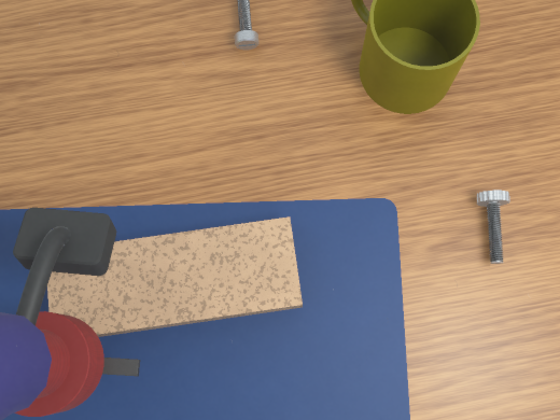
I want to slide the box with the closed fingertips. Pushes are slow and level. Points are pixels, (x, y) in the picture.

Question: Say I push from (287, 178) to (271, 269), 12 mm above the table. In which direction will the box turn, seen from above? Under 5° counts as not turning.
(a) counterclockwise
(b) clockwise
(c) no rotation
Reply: b
